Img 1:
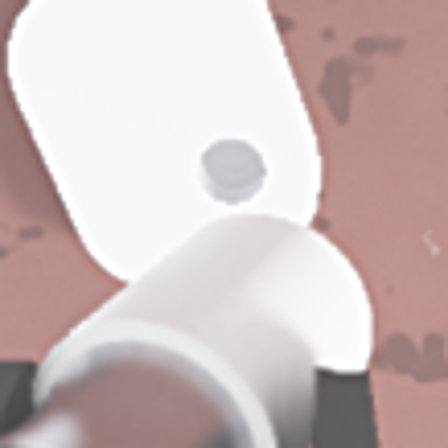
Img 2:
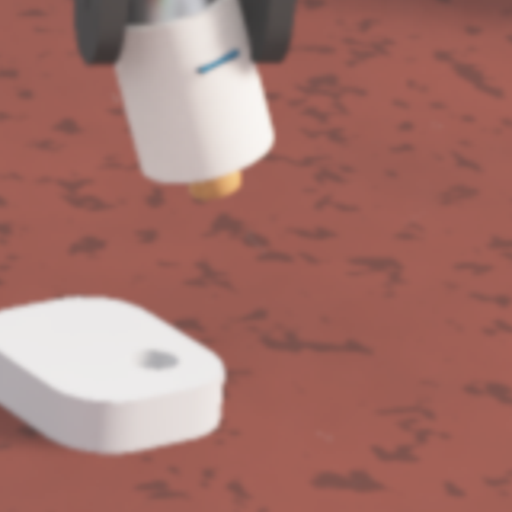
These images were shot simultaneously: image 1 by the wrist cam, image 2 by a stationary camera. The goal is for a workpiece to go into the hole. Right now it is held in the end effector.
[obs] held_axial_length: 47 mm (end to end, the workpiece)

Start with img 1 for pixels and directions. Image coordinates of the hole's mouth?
(231, 171)
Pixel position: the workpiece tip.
(286, 293)
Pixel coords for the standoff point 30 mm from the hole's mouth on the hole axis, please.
(213, 267)
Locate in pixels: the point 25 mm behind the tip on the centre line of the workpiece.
(181, 409)
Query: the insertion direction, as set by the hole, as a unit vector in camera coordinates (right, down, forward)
[0.02, -0.44, 0.90]
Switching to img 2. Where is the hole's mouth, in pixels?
(154, 359)
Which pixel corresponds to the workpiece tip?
(215, 187)
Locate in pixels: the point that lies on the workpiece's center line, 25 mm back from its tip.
(177, 37)
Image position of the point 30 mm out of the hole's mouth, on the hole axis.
(168, 172)
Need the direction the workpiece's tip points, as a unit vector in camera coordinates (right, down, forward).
[0.23, 0.94, 0.24]
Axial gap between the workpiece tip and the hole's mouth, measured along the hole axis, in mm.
28.6 mm
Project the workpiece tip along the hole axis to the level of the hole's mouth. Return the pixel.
(202, 366)
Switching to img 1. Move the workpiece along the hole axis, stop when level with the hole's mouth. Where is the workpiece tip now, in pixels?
(290, 198)
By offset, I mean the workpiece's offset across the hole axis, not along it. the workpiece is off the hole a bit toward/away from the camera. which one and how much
away, 2.4 mm
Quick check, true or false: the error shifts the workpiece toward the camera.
False
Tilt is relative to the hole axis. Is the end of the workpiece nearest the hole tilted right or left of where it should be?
right
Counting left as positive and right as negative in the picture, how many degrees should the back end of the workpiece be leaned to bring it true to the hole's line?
-18.1°
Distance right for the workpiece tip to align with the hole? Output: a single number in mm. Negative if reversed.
-7.1
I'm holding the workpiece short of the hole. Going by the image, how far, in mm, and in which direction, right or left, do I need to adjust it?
7.1 mm, left
